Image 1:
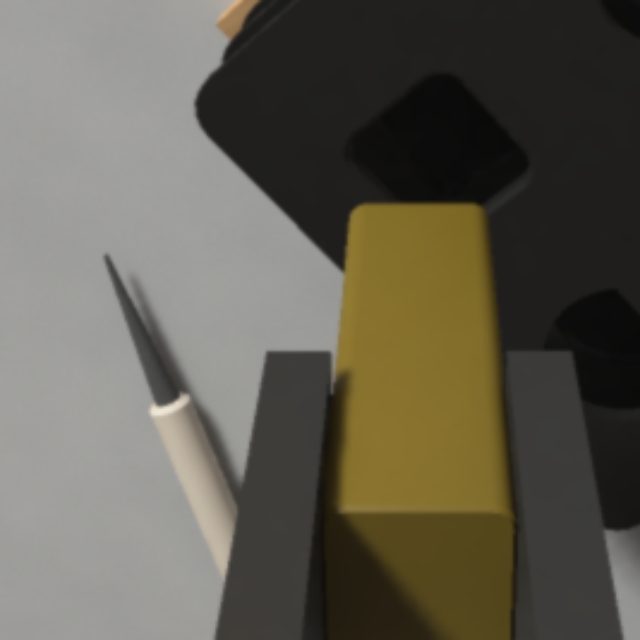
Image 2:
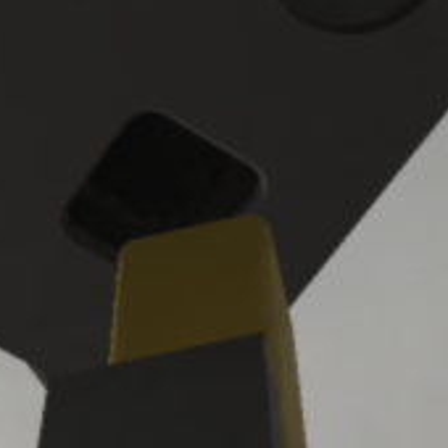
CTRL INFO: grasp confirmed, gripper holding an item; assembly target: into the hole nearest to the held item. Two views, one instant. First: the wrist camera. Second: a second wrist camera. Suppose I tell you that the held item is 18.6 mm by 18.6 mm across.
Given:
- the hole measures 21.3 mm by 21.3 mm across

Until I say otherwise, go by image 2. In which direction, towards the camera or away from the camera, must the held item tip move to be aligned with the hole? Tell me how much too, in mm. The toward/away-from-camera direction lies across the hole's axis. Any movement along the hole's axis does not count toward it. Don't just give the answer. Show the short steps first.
Image 2: leading end at (207,294), hole at (164,203)
Image 1: leading end at (419,266), hole at (438,160)
Let g be the gap along the axis, d the offset away from image 2's camera, and s the offset to the right in image 2
s ≈ 3.3 mm
In image 2 it looks 11.9 mm out along the axis: 0.46 g + 0.89 d - 0.01 s = 11.9
In image 1 it looks 1.4 mm across the axis (right is positive): -0.98 d + 0.19 s = 1.4
Solving: g = 27.5 mm, d = -0.8 mm
Answer: away, 0.8 mm

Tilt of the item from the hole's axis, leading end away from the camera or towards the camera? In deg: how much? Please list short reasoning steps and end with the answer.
If it were straight, the item would be seen about 31° from end-on
It's seen about 24° from end-on
Its rear end leans 31 - 24 = 7° towards the camera, so its leading end points away from the camera
Answer: away, 7 degrees

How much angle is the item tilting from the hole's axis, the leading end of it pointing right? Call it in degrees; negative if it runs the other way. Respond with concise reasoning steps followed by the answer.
Leading end at (207,294)
10 mm back along its center line: (208,328)
If it were straight, that would be at (216,336)
The difference has a component of 6.5 px left
At about 8.44 px/mm, that's 6.5 / 8.44 = 0.8 mm
Its rear end leans asin(0.8 / 10) = 5° that way, so its leading end points right
Answer: 5
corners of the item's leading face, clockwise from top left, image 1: (352,206), (485,206), (482,324), (355,324)
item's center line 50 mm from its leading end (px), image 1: (419,454)
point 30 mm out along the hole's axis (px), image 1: (412,254)
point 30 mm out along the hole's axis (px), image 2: (184,316)
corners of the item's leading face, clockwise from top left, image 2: (120,245), (262,213), (292,342), (155,371)
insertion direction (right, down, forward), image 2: [-0.10, -0.55, 0.83]
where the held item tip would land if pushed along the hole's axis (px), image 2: (187,194)
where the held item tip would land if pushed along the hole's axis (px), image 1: (442,181)

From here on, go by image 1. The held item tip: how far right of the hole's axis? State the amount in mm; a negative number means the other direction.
1.3

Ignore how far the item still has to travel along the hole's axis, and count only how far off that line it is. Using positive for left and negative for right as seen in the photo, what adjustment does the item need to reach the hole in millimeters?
+1.3 mm
